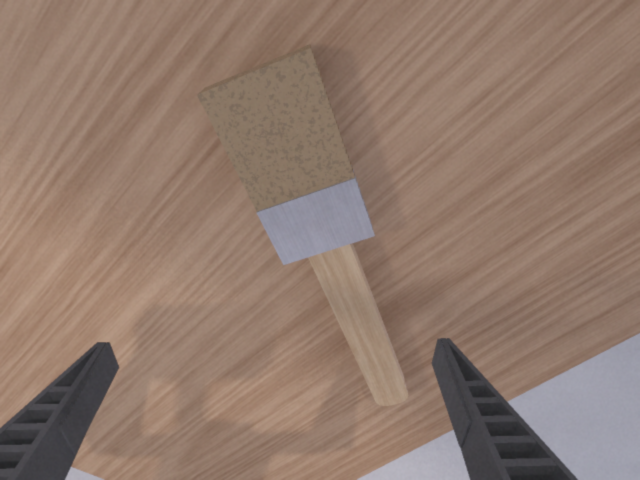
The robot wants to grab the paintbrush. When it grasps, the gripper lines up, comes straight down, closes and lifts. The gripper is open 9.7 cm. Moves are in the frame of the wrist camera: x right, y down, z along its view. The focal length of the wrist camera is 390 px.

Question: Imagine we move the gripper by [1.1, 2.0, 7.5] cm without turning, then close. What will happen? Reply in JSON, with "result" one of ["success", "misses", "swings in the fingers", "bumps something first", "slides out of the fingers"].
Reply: {"result": "success"}

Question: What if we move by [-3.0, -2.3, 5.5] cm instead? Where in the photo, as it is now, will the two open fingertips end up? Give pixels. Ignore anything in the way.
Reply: [113, 265] and [332, 264]

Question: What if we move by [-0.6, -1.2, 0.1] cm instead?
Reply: [95, 314] and [413, 312]

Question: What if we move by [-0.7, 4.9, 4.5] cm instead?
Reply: [156, 441] and [387, 437]
